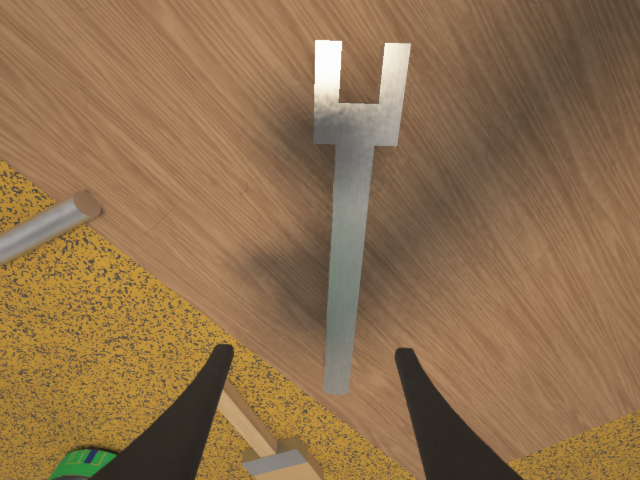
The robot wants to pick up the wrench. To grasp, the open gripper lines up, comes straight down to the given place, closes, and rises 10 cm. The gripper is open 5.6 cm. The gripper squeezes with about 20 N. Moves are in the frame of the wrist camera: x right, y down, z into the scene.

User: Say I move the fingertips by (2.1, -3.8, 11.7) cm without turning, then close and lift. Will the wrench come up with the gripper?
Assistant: Yes.

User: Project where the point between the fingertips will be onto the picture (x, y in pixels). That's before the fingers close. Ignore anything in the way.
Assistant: (347, 241)
